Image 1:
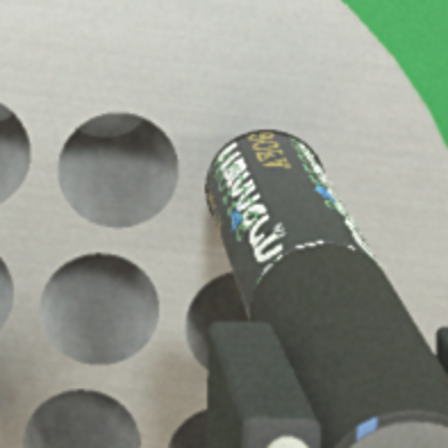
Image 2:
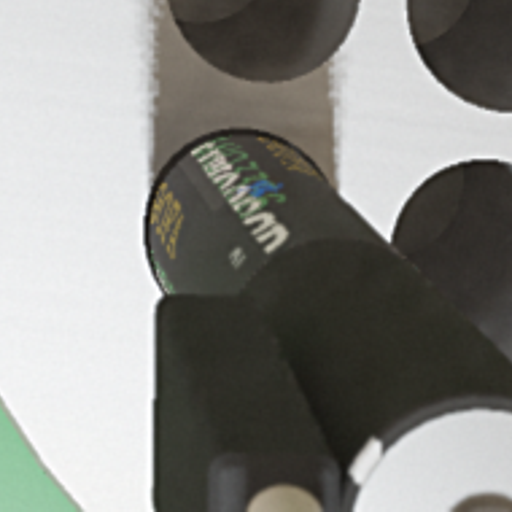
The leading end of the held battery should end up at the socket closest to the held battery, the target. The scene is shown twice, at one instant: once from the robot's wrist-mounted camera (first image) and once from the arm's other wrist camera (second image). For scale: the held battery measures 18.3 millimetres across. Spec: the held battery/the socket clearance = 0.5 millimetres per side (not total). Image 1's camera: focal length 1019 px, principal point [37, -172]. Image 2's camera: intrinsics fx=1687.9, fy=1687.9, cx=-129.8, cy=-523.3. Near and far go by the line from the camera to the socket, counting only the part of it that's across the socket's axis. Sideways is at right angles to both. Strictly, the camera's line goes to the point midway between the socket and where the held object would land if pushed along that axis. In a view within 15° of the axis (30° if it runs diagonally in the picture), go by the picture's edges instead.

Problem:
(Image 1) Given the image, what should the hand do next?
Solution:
It's lined up and straight, so push it straight in.
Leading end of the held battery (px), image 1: [265, 187]
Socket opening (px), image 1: [265, 187]
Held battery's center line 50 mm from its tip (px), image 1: [363, 397]
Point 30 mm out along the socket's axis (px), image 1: [315, 294]
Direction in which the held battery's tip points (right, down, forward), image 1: [0.01, -0.11, 0.99]
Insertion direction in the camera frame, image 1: [0.01, -0.11, 0.99]
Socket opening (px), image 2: [242, 233]
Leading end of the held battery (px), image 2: [244, 234]
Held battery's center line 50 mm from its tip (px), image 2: [409, 455]
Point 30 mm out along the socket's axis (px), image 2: [326, 344]
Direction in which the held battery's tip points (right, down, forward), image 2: [0.00, 0.15, 0.99]
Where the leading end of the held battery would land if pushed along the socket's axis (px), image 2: [244, 234]
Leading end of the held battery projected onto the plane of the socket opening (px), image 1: [264, 187]
